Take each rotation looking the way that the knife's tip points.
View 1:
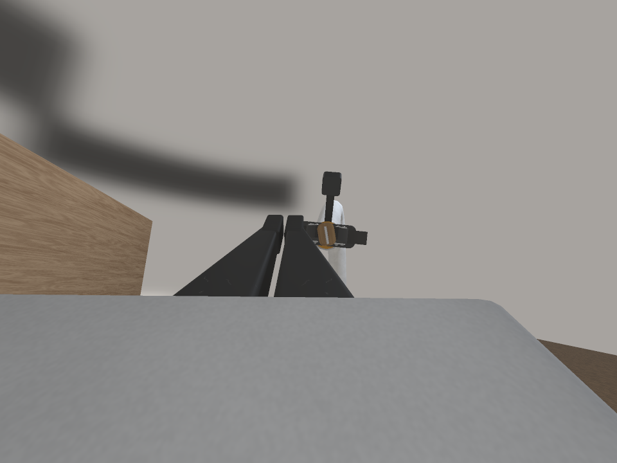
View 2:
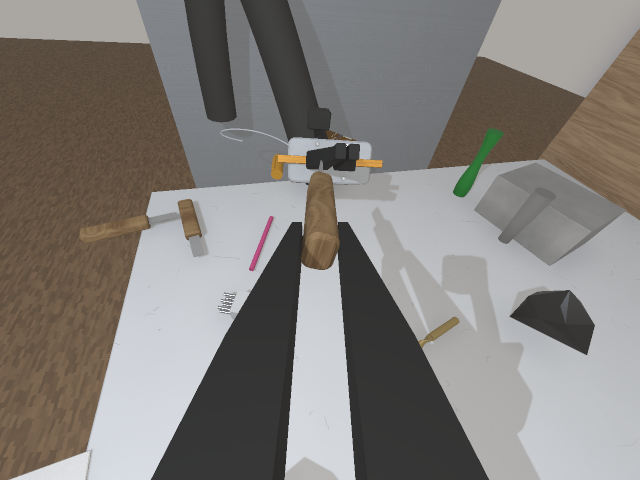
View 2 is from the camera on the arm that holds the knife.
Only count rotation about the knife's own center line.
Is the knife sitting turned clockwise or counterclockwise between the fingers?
clockwise
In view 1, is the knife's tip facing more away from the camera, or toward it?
toward
